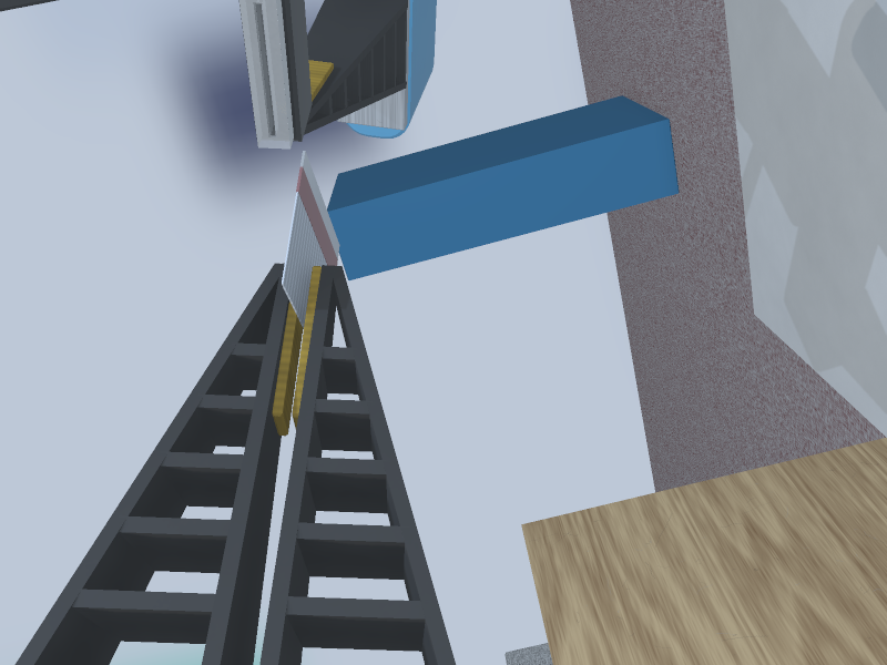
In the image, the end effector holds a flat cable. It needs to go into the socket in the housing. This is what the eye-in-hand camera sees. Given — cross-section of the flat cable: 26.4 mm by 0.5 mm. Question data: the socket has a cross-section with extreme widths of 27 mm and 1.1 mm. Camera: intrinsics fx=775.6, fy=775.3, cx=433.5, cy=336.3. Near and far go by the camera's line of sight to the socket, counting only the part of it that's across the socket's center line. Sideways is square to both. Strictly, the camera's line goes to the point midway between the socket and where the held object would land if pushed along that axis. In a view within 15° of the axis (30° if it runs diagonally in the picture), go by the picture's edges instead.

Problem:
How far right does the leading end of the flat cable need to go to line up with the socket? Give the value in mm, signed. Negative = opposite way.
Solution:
-17
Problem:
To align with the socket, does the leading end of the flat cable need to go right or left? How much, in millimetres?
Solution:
Left, 17 mm
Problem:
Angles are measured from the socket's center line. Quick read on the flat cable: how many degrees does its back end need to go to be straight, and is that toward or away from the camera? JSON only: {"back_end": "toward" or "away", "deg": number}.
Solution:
{"back_end": "toward", "deg": 12.7}
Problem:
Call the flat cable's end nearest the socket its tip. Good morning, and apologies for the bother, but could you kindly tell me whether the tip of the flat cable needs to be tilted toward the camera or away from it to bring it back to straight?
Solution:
Away
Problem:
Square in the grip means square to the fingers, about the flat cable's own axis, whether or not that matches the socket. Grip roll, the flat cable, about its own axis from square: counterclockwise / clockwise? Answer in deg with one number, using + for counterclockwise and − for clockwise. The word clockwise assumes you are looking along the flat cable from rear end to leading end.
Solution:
9.7
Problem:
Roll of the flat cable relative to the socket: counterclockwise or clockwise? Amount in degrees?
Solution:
Counterclockwise, 9.7°
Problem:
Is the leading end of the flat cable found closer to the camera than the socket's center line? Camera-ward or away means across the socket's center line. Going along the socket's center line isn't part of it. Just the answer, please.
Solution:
No
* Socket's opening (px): (266, 74)
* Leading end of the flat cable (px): (322, 201)
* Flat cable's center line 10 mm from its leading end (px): (317, 241)
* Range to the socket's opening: 16.4 cm
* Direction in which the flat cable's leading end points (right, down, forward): [0.02, -0.84, 0.54]
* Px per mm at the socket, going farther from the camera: 4.7
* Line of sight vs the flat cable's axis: 47.9°
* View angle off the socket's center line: 27.8°
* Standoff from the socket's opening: 19 mm
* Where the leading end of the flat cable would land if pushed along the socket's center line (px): (333, 149)
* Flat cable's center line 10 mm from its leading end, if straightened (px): (316, 232)
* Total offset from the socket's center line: 20 mm
